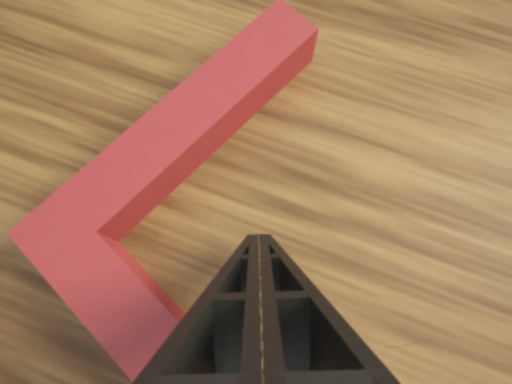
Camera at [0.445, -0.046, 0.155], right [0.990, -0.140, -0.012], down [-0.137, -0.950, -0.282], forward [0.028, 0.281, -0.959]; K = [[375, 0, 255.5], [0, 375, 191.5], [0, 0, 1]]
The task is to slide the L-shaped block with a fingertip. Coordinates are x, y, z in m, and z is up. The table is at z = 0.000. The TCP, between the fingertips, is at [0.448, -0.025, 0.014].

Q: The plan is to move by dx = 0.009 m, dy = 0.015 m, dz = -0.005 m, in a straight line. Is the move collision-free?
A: Yes

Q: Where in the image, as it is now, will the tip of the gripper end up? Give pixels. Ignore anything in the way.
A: [276, 206]

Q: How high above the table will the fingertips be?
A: 0.009 m

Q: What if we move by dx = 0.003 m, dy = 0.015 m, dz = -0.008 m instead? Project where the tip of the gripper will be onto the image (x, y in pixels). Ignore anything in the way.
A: [260, 208]
